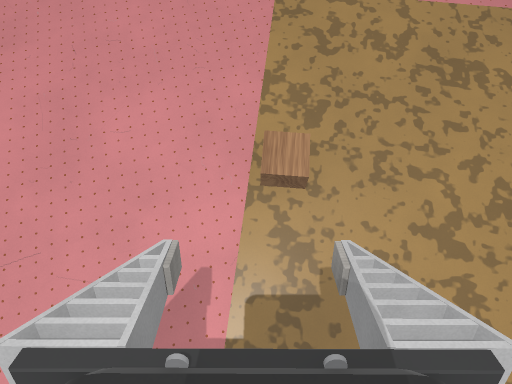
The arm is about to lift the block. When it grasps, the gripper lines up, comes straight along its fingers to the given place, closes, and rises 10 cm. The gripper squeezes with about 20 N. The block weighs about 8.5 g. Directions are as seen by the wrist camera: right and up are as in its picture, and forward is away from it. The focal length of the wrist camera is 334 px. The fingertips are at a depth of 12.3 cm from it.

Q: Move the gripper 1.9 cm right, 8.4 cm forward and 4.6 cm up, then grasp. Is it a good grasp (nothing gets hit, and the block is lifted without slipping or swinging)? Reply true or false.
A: true

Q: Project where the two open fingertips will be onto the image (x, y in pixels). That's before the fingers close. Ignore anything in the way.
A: (241, 154) and (331, 154)

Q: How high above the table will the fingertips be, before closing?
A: 0.9 cm

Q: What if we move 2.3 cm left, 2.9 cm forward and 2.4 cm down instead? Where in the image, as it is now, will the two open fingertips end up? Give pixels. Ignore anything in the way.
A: (145, 295) and (268, 295)

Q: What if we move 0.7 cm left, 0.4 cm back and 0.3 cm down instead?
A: (158, 263) and (314, 263)

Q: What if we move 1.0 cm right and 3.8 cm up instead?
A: (208, 149) and (360, 149)

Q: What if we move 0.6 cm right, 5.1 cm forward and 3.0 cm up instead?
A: (214, 178) and (321, 178)
